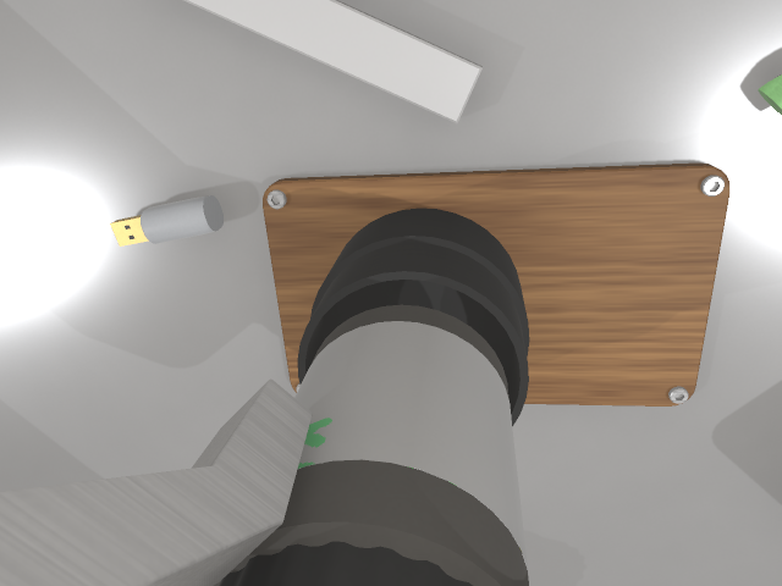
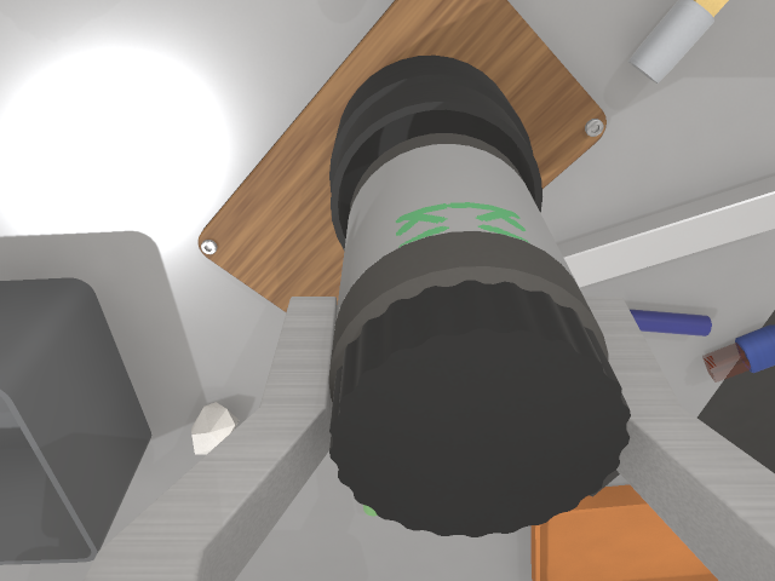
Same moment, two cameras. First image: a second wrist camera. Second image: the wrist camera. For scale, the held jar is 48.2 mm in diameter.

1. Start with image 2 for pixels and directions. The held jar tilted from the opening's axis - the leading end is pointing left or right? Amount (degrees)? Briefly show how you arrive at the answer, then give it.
Leading end at (438, 218)
50 mm back along its center line: (457, 329)
If it were straight, that would be at (457, 329)
The difference has a component of 0.2 px right
At about 5.1 px/mm, that's 0.2 / 5.1 = 0.0 mm
Its rear end leans asin(0.0 / 50) = 0° that way
Final answer: 0°

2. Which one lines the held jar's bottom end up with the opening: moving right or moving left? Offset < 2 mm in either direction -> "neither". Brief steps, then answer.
Leading end at (438, 218), opening at (436, 208)
Gap along the axis ≈ 5.8 mm
Pushed straight in, it lands at (437, 209)
Its miss has a component of 0.9 px right
Scale that way ≈ 3.6 px/mm
Offset = 0.9 / 3.6 = 0.2 mm
Final answer: neither
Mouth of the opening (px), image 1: (410, 378)
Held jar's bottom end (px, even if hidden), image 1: (407, 390)
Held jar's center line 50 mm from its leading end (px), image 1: (378, 557)
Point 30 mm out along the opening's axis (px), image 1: (396, 456)
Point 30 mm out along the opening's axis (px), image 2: (445, 263)
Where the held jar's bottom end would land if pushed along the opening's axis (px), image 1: (410, 377)

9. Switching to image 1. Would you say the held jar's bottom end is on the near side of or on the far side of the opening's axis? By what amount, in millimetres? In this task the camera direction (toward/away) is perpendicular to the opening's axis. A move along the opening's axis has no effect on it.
Near side, 0.3 mm
